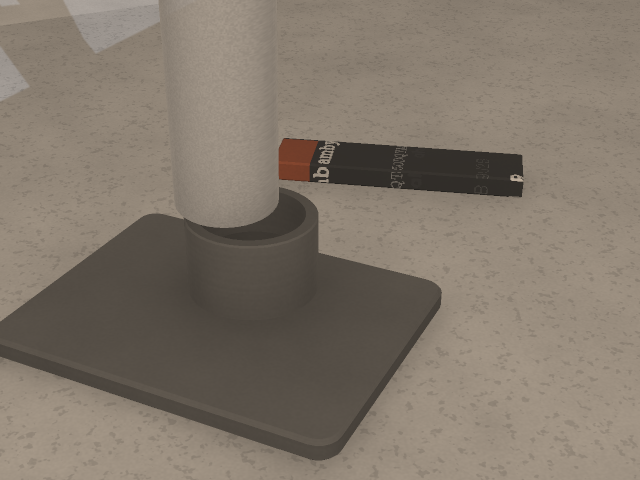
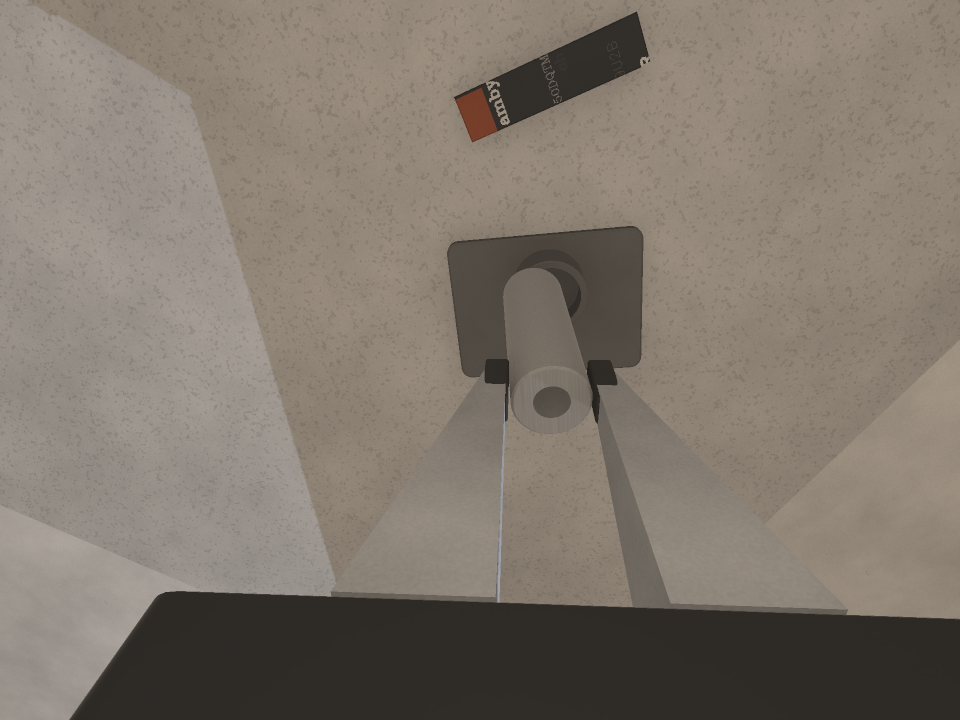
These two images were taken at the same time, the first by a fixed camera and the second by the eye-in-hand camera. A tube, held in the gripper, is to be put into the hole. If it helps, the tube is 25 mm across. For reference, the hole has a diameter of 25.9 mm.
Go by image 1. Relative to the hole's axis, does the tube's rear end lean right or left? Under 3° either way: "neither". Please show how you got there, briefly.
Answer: Tip at [226, 198]
30 mm back along its center line: [221, 85]
If it were straight, that would be at [222, 80]
The difference has a component of 0.5 px left
At about 4.48 px/mm, that's 0.5 / 4.48 = 0.1 mm
Its rear end leans asin(0.1 / 30) = 0° that way
Answer: neither
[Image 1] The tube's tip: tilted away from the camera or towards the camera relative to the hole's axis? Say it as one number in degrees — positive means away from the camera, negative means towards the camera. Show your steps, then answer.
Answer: Tip at [226, 198]
30 mm back along its center line: [221, 85]
If it were straight, that would be at [222, 80]
The difference has a component of 4.4 px towards the camera
At about 1.58 px/mm, that's 4.4 / 1.58 = 2.8 mm
Its rear end leans asin(2.8 / 30) = 5° that way, so its tip points away from the camera
Answer: 5
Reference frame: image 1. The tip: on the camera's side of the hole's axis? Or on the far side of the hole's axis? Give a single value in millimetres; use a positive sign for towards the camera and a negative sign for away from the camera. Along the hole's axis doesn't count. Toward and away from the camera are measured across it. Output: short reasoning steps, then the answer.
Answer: Image 1: tip at [226, 198], hole at [251, 213]
Image 2: tip at [532, 295], hole at [550, 297]
Let g be the gap along the axis, d the offset away from image 1's camera, and s the offset to the right in image 1
s ≈ -5.7 mm
In image 1 it looks 3.7 mm out along the axis: 0.88 g + 0.47 d + 0.01 s = 3.7
In image 2 it looks -2.1 mm out along the axis: 0.33 g - 0.86 d - 0.39 s = -2.1
Solving: g = 1.3 mm, d = 5.5 mm
Answer: -5.5
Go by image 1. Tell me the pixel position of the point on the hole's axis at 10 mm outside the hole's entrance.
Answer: [250, 175]
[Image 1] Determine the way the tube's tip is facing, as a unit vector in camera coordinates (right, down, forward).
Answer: [-0.01, 0.82, 0.57]
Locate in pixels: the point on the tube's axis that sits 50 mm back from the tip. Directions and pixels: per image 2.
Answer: [542, 352]
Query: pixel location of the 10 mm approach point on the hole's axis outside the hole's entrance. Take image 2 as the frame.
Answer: [552, 305]
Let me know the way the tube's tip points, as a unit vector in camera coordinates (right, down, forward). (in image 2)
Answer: [0.01, -0.50, 0.87]
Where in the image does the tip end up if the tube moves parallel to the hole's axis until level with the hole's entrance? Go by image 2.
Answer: [532, 294]
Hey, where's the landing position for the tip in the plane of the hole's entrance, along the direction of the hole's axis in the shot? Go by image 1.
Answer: [226, 203]
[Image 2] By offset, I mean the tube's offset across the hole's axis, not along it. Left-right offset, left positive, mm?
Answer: 7.6 mm
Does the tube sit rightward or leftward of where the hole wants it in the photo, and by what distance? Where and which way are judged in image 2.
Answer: Leftward, 7.6 mm
